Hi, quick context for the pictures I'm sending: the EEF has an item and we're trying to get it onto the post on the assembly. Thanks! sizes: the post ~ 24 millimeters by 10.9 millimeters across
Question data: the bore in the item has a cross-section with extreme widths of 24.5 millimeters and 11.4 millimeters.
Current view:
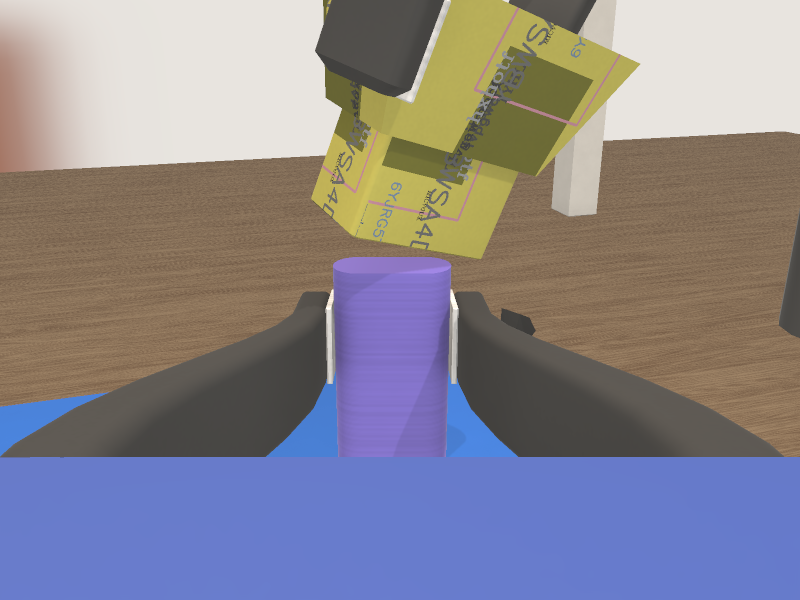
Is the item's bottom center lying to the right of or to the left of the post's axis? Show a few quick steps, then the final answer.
Bottom at (397, 229), post at (392, 265)
Gap along the axis ≈ 6.9 mm
Pushed straight on, it lands at (397, 262)
Its miss has a component of 5.2 px to the right
Scale that way ≈ 4.92 px/mm
Offset = 5.2 / 4.92 = 1.1 mm
=> right

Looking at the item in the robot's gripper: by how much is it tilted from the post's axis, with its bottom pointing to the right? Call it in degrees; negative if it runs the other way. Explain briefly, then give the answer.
Bottom at (397, 229)
30 mm back along its center line: (453, 86)
If it were straight, that would be at (397, 75)
The difference has a component of 55.9 px to the right
At about 5.31 px/mm, that's 55.9 / 5.31 = 10.5 mm
Its upper end leans asin(10.5 / 30) = 20° that way, so its bottom points to the left
=> -20

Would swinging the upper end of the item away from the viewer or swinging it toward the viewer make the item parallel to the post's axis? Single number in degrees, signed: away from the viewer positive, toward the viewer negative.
-1

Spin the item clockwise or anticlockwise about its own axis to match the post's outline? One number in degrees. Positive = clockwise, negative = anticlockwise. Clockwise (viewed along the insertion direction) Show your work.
Across its bottom, its midline runs from (329, 217) to (457, 241)
Matched to the post, that would run from (321, 202) to (471, 256)
So it's rolled about 32° anticlockwise
=> 32

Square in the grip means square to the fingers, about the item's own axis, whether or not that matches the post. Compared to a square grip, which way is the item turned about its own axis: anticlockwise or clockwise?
clockwise

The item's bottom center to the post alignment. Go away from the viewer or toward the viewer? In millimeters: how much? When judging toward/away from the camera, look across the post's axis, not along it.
toward, 1.5 mm
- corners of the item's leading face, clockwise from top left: (308, 198), (433, 223), (483, 260), (352, 238)
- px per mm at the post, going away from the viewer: 1.5
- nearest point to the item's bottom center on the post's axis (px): (392, 232)
